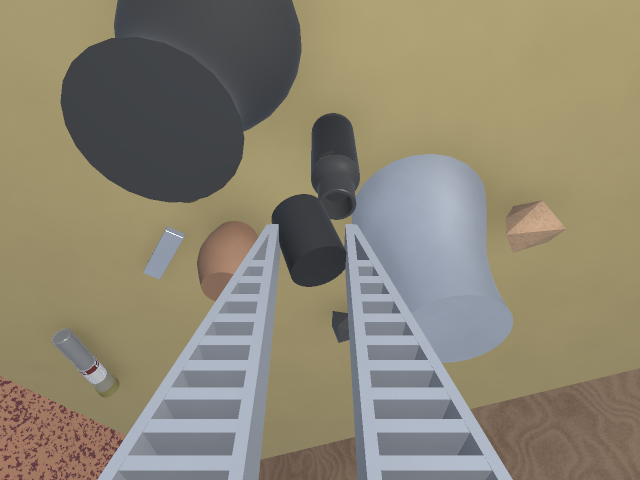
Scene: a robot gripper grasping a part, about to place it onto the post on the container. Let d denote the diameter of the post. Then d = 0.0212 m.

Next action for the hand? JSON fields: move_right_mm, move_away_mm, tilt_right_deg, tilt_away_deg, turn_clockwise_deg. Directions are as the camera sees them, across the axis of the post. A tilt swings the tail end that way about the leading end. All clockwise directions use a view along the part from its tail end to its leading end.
{"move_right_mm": 19.7, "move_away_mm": 21.9, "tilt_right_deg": -18, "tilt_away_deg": -7, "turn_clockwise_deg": 0}
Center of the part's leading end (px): [297, 214]
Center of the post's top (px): [337, 205]
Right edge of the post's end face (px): [355, 205]
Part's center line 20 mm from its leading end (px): [311, 246]
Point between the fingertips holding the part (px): [312, 237]
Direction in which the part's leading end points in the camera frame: [-0.32, -0.70, 0.63]
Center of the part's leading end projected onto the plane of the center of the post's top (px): [300, 171]
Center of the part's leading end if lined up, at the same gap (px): [340, 250]
